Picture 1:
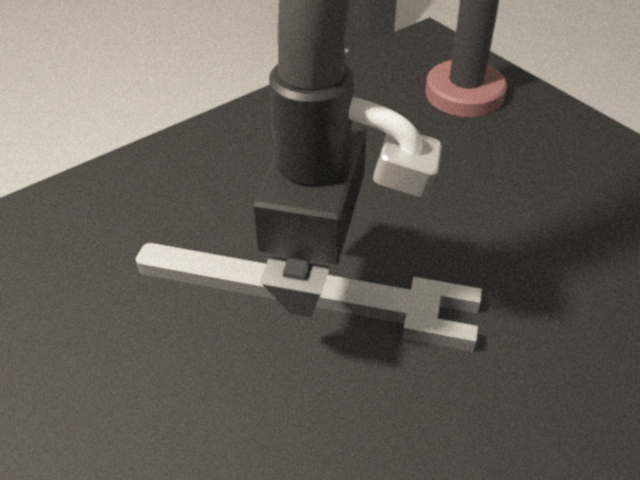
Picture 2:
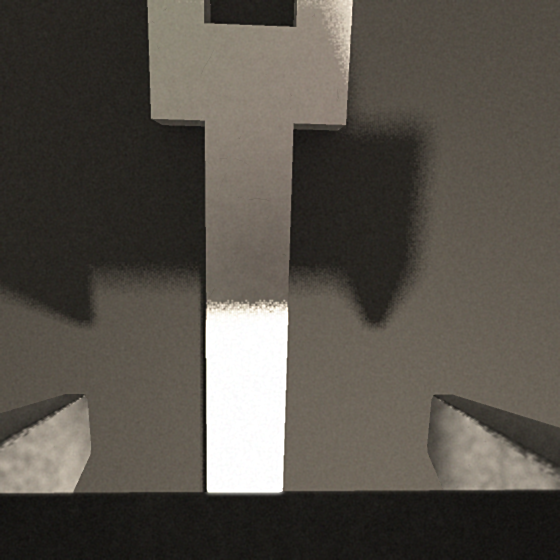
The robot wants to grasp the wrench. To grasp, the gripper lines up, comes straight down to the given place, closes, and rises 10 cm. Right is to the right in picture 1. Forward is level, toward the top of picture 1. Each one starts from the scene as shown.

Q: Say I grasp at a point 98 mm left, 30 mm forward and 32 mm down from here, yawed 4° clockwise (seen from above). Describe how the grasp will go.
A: It swings in the fingers, since they grip too far from its center of mass.

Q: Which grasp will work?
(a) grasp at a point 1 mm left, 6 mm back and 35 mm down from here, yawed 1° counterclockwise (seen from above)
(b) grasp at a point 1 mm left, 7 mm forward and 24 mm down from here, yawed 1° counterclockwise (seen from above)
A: (a)

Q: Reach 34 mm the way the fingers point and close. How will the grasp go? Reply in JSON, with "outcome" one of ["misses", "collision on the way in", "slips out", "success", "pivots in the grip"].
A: {"outcome": "success"}

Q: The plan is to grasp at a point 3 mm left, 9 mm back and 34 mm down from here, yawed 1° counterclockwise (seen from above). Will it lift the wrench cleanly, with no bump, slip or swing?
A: Yes

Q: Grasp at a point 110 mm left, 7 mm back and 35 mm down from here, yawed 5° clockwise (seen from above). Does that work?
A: No

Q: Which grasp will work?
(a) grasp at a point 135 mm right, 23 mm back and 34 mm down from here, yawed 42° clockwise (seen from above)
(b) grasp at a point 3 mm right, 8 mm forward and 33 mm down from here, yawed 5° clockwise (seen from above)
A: (b)

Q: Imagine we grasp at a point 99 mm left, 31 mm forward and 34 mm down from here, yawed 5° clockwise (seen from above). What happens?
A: It swings in the fingers, since they grip too far from its center of mass.
